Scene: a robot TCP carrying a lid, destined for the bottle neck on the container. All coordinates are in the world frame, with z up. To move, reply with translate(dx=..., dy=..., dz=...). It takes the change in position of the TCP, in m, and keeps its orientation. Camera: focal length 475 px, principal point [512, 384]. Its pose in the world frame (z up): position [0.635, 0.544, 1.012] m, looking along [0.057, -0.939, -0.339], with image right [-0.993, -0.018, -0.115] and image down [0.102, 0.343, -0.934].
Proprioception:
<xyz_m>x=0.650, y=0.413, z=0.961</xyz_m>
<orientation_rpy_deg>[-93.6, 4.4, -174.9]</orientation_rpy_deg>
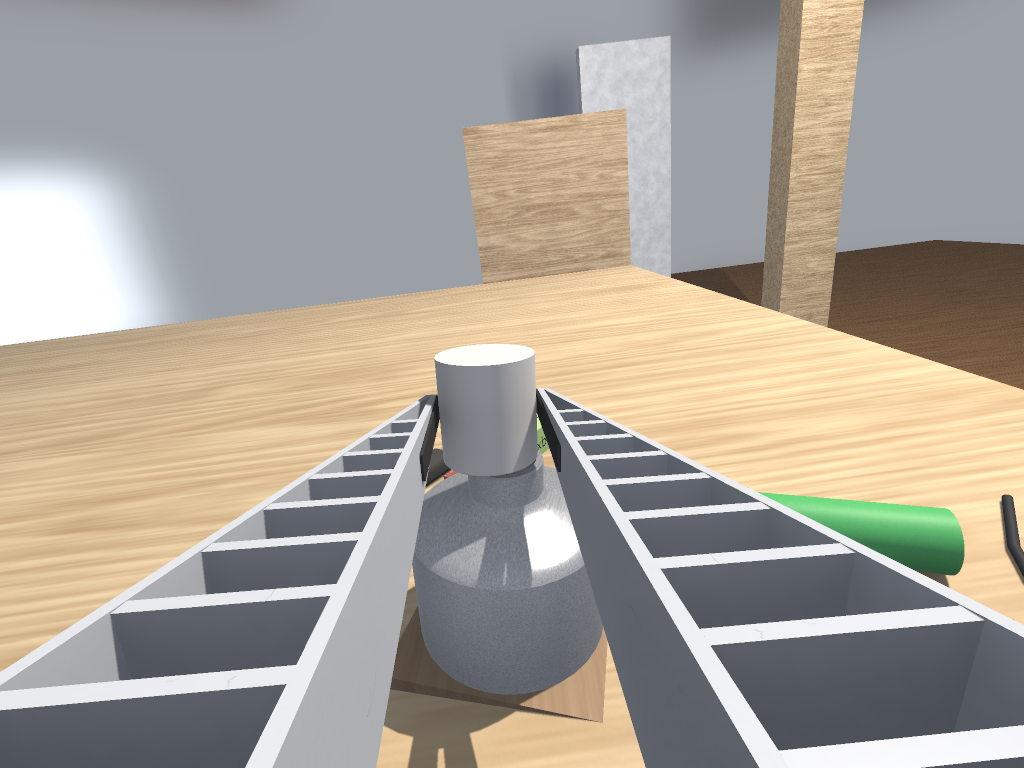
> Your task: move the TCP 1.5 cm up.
translate(dx=0.000, dy=0.000, dz=0.015)
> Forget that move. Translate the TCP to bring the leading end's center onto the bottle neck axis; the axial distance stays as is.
translate(dx=-0.004, dy=-0.002, dz=0.000)
